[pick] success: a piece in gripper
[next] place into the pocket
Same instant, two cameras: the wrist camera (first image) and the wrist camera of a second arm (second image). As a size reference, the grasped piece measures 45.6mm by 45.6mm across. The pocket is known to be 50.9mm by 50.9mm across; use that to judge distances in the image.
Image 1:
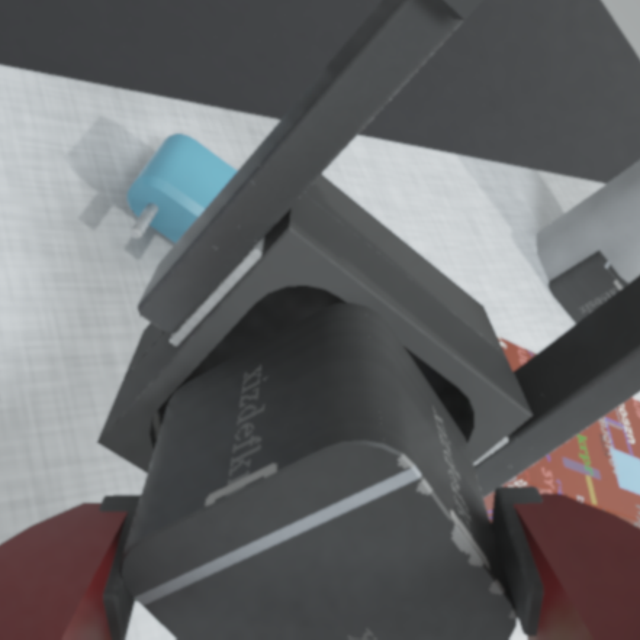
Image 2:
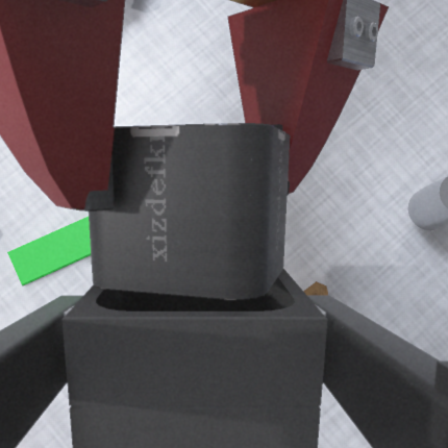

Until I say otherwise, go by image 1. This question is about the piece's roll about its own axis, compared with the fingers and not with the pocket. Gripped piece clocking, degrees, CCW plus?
+31°
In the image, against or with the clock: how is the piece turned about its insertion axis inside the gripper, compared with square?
against the clock
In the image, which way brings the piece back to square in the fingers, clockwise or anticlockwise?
clockwise
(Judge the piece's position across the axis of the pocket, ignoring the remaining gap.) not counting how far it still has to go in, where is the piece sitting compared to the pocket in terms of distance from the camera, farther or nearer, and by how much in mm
nearer, 1.8 mm
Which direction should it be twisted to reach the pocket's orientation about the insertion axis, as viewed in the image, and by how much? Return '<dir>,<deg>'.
counterclockwise,18
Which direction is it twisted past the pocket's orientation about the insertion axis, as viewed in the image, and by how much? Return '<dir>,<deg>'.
clockwise,18
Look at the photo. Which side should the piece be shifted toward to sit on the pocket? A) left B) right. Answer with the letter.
A
